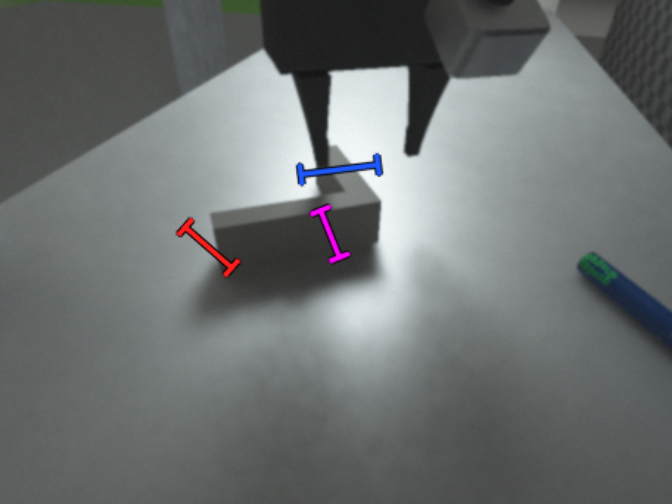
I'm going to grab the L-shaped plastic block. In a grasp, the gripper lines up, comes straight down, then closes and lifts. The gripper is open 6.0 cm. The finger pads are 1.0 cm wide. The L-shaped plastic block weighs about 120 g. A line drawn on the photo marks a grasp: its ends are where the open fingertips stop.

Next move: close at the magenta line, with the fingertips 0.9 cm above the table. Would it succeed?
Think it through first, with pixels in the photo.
Open fingertips: (320, 210) and (339, 257)
Way in: clear.
The fingers overlap it by 2.6 cm from their tips.
Width at the pads: 1.9 cm
Once gripped, the pads press on it about 5° from head-on.
Weight: about 120 g
Center of mass: (318, 209), 2.1 cm horizontally from the middle of where it's gripped
The pads can hold that.
Answer: Yes
